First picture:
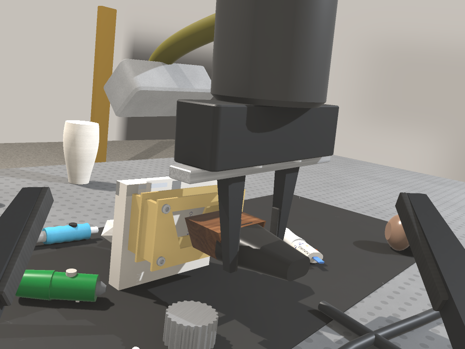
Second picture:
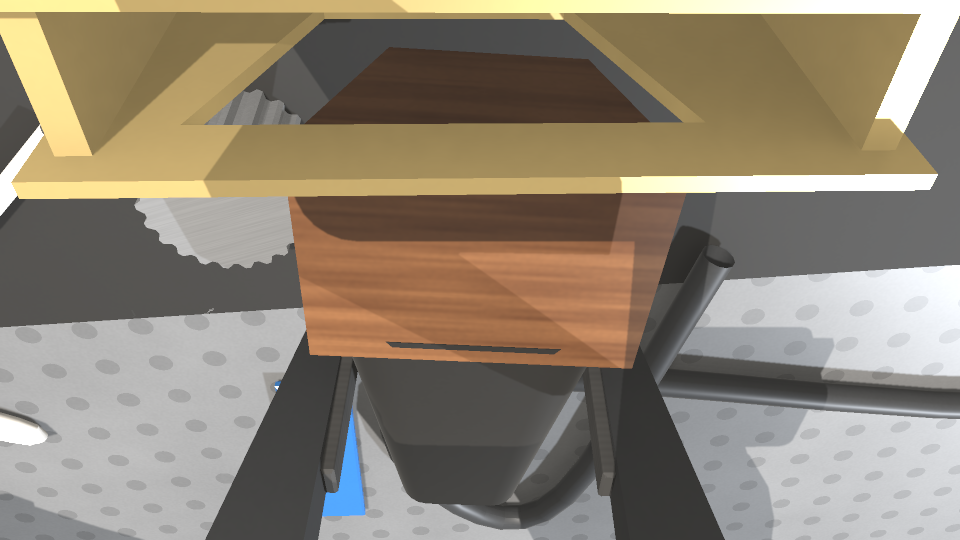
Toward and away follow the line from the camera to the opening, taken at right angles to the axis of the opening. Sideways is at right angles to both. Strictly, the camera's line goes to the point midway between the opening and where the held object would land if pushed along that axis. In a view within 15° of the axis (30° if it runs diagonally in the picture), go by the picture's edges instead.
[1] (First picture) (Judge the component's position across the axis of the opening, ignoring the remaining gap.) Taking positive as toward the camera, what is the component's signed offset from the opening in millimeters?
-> -4 mm

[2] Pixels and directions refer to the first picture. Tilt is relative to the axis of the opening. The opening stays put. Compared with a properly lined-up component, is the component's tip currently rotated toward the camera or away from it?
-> The tip is rotated 2° away from the camera.

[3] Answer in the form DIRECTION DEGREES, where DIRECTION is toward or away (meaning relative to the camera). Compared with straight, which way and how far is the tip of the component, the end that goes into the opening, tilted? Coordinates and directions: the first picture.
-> away 2

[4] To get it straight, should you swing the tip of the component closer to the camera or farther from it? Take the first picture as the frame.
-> closer

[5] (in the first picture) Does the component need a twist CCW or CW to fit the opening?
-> It needs a 3° twist CW.

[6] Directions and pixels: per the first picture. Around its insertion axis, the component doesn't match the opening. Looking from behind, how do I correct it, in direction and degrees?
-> Clockwise by 3°

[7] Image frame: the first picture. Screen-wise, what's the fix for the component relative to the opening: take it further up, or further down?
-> Take it further down on the screen.
